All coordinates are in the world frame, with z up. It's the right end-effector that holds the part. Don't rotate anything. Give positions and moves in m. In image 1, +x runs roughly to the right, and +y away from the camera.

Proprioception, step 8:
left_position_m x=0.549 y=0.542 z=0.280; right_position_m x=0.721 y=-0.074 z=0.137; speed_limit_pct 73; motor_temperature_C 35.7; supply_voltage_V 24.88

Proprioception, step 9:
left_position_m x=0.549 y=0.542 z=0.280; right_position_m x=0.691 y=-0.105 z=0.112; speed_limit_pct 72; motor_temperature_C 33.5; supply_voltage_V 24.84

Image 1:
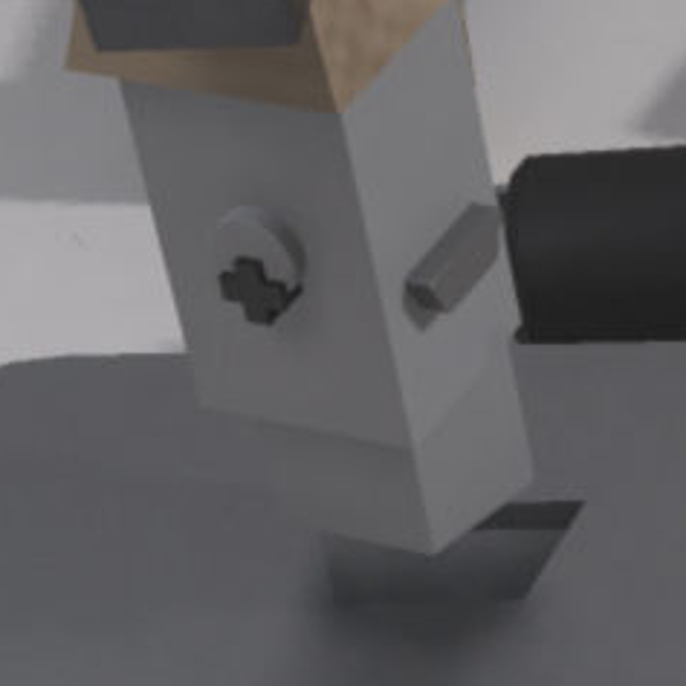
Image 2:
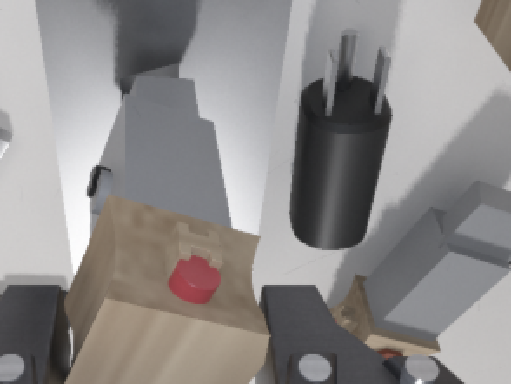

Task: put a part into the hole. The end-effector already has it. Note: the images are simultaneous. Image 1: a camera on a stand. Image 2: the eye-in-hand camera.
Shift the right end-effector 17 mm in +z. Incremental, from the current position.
x=0.000 y=0.000 z=0.017
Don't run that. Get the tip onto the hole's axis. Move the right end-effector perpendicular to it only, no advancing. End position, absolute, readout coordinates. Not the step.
x=0.695 y=-0.106 z=0.112
